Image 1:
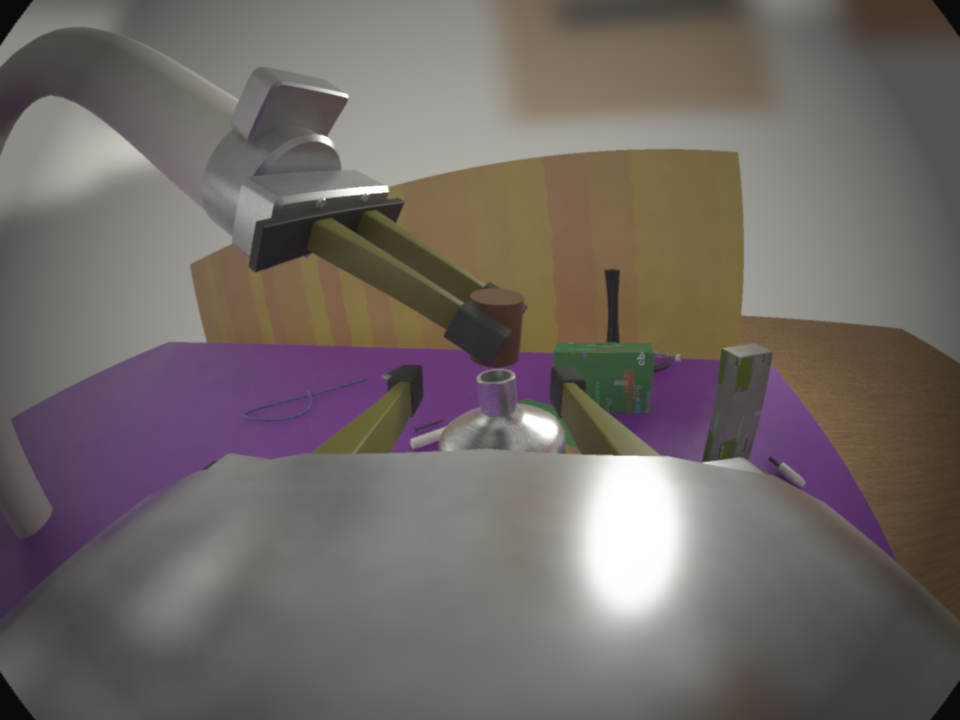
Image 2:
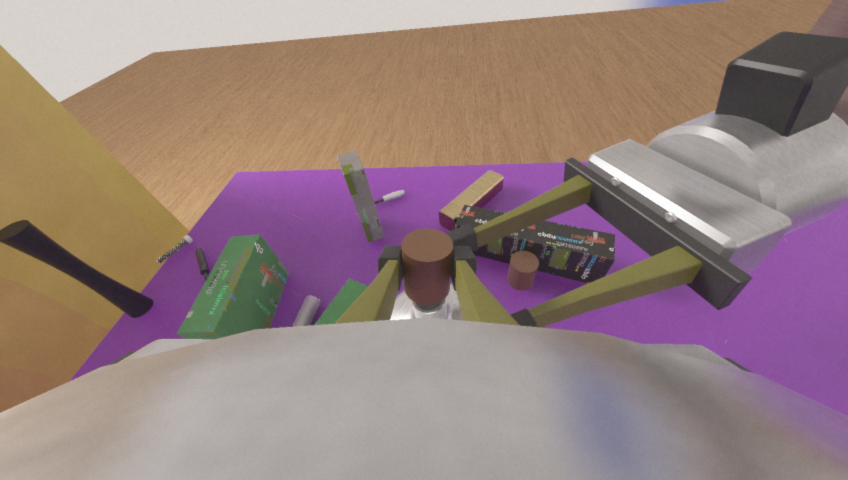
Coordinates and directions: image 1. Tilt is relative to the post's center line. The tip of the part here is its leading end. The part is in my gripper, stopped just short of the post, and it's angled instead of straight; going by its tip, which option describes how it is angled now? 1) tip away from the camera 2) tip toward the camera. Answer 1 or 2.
1
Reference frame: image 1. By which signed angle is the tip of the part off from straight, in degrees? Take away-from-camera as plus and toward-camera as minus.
+8°
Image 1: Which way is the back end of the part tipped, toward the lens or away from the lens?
Toward the lens
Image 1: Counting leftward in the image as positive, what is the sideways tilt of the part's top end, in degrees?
-8°
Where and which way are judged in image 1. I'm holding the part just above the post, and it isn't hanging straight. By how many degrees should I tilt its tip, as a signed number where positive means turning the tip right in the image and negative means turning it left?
8°
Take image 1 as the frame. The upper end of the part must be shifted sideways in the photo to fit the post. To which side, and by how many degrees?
Left, 8°
